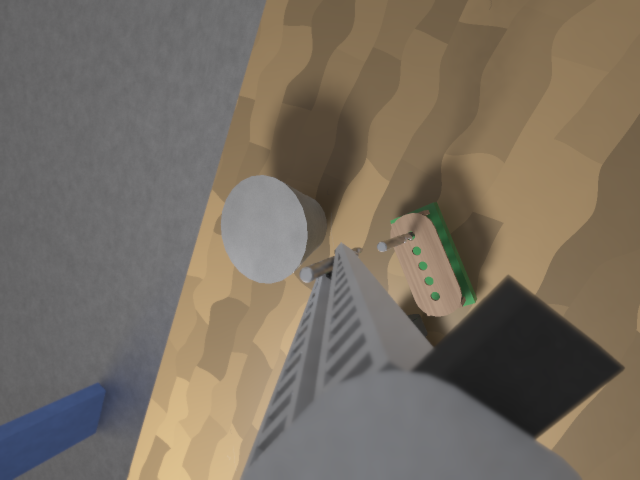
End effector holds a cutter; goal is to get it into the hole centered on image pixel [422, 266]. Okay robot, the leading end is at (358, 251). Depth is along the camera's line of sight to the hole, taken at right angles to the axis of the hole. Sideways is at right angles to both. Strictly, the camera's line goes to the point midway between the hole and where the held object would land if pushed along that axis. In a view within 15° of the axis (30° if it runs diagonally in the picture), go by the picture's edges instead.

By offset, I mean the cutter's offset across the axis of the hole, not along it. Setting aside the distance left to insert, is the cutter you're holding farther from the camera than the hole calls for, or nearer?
Farther
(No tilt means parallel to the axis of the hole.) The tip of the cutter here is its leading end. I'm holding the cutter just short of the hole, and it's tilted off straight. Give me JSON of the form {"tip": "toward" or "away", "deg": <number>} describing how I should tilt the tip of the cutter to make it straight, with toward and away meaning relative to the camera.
{"tip": "toward", "deg": 9.1}
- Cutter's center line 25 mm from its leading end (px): (346, 257)
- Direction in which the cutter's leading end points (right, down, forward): [0.33, -0.09, 0.94]
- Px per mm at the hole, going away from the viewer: 1.5
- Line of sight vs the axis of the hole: 17.1 deg
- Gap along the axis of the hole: 58 mm
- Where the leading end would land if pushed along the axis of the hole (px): (392, 239)
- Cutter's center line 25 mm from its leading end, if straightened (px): (338, 258)
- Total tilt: 9.5 deg
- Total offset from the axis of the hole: 27 mm
